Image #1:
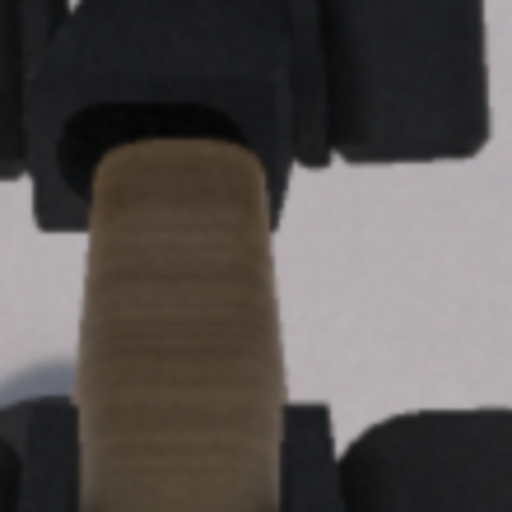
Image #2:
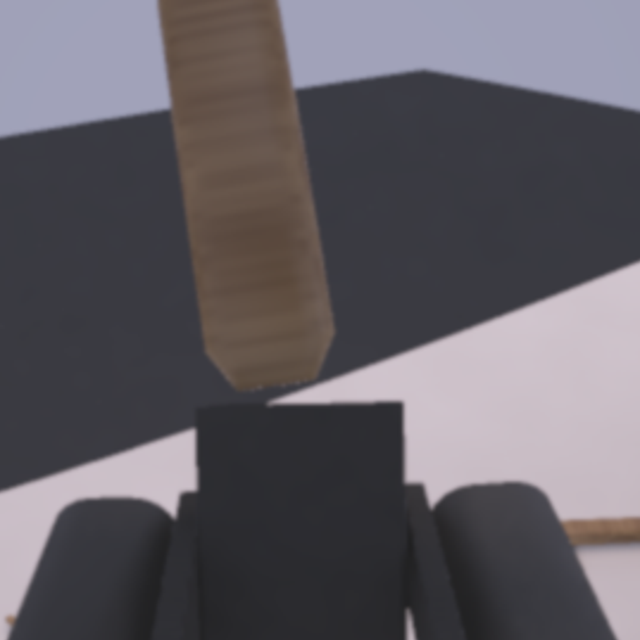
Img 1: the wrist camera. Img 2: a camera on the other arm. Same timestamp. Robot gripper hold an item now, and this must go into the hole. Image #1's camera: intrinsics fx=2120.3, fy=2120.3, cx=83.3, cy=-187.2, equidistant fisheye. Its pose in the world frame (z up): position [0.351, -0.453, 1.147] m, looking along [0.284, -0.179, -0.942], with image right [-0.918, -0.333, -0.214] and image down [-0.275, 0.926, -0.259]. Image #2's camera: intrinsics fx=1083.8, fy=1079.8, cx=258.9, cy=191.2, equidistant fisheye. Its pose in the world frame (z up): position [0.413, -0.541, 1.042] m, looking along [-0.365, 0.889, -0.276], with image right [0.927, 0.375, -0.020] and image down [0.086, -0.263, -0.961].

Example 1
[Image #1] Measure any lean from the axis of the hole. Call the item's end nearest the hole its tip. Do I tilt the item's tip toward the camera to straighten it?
Yes.

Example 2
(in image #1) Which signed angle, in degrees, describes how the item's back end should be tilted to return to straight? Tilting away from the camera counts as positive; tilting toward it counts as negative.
+3°

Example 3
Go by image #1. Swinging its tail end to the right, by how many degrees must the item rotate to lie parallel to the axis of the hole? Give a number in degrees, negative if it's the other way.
-7

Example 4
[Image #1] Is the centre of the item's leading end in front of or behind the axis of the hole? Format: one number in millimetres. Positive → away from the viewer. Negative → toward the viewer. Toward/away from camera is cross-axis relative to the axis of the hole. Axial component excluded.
-1.0

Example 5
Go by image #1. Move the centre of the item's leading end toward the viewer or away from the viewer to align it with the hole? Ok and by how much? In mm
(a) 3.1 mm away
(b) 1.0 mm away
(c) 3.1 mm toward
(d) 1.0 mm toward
b

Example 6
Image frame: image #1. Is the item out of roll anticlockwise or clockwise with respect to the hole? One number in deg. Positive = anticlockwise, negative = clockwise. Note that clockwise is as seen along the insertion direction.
-2
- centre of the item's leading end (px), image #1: (179, 163)
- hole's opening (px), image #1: (152, 156)
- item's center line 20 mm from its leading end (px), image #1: (180, 276)
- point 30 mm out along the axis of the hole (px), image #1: (77, 333)
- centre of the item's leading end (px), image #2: (276, 385)
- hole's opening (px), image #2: (301, 403)
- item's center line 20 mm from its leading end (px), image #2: (243, 173)
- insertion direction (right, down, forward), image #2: [0.02, 0.98, -0.18]
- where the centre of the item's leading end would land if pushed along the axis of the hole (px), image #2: (276, 404)
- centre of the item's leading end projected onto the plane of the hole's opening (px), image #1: (182, 155)
